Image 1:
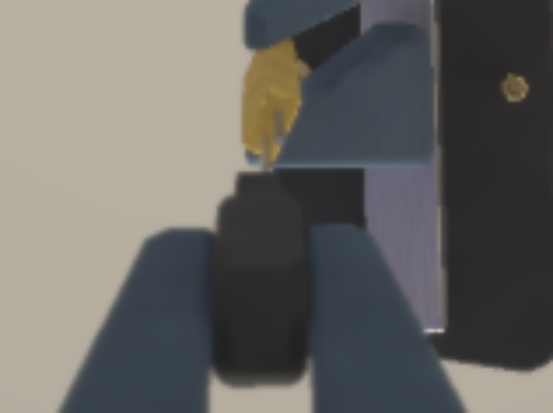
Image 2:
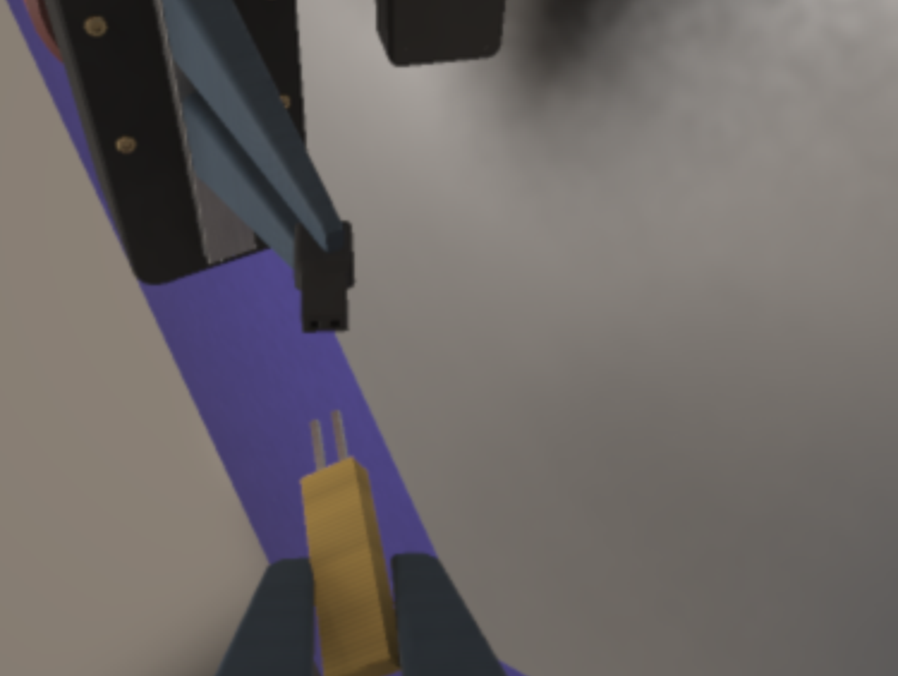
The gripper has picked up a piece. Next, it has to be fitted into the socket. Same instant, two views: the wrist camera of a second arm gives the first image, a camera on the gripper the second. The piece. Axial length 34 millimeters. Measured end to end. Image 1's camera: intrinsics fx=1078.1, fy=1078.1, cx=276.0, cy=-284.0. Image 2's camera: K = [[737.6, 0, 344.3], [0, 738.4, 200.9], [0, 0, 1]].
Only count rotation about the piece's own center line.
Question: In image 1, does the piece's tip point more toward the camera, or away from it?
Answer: Toward
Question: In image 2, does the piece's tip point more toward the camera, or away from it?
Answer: Away
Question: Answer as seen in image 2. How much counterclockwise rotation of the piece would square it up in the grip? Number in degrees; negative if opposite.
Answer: -26
